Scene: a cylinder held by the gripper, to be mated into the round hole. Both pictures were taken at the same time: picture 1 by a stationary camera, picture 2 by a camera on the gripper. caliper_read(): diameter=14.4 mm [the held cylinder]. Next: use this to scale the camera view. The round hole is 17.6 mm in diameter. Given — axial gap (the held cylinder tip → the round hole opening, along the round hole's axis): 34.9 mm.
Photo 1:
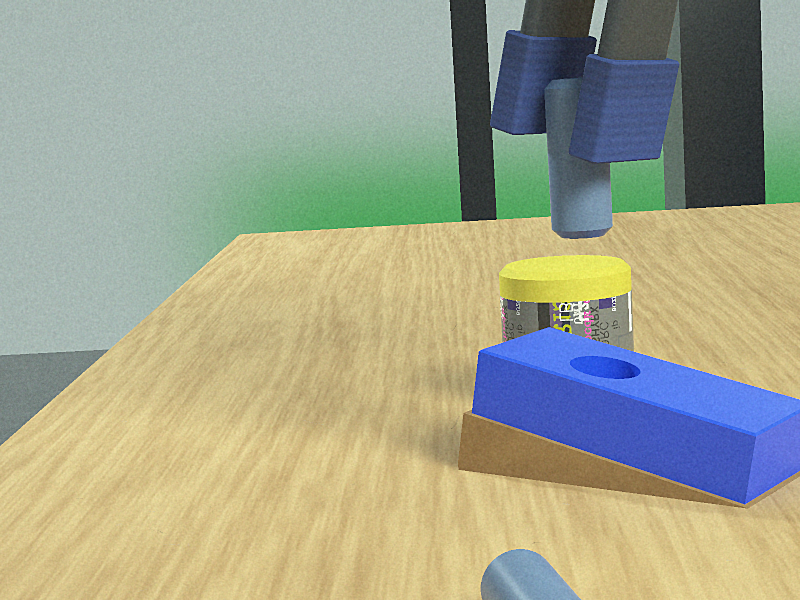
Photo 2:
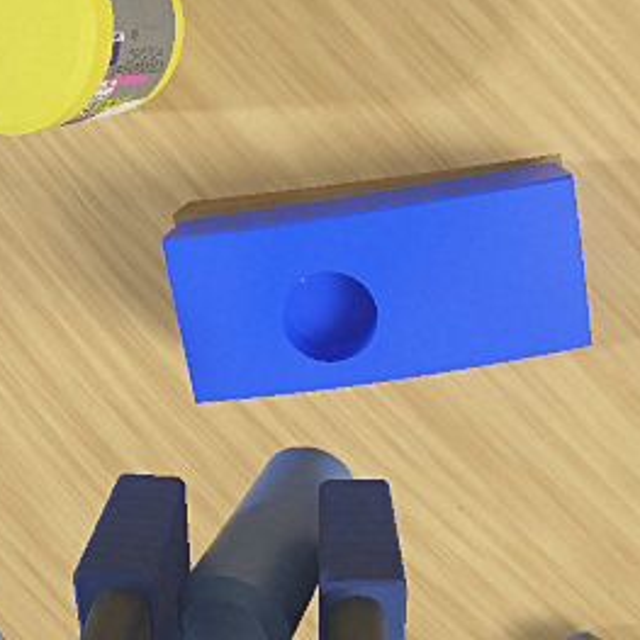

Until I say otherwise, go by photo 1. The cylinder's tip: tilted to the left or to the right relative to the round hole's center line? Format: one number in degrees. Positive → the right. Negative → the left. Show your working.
Tip at [582, 235]
30 mm back along its center line: [576, 108]
If it were straight, that would be at [598, 109]
The difference has a component of 22.9 px to the left
At about 4.33 px/mm, that's 22.9 / 4.33 = 5.3 mm
Its rear end leans asin(5.3 / 30) = 10° that way, so its tip points to the right
=> 10

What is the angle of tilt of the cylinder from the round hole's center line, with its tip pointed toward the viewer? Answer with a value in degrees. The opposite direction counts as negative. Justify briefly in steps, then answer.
If it were straight, the cylinder would be seen about 77° from end-on
It's seen about 83° from end-on
Its rear end leans 83 - 77 = 6° away from the viewer, so its tip points toward the viewer
=> 6

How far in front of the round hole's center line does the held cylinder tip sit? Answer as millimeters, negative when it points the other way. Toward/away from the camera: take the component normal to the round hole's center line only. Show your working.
Photo 1: tip at [582, 235], round hole at [605, 367]
Photo 2: tip at [312, 481], round hole at [329, 317]
Let g be the gap along the axis, d the offset away from photo 1's camera, and s the offset to the right in photo 1
s ≈ -9.5 mm
In photo 1 it looks 29.9 mm out along the axis: 0.96 g + 0.29 d = 29.9
In photo 2 it looks 25.1 mm out along the axis: 0.32 g - 0.65 d - 0.69 s = 25.1
Solving: g = 34.6 mm, d = -11.5 mm
=> 11.5
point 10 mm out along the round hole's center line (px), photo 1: [610, 328]
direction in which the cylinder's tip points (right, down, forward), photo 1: [0.07, 0.99, 0.15]
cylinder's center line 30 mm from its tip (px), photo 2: [244, 599]
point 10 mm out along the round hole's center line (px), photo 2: [326, 335]
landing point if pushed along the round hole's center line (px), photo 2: [326, 392]
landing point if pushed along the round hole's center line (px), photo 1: [564, 375]

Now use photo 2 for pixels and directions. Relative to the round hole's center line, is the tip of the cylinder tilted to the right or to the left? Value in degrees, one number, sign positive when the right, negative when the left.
11
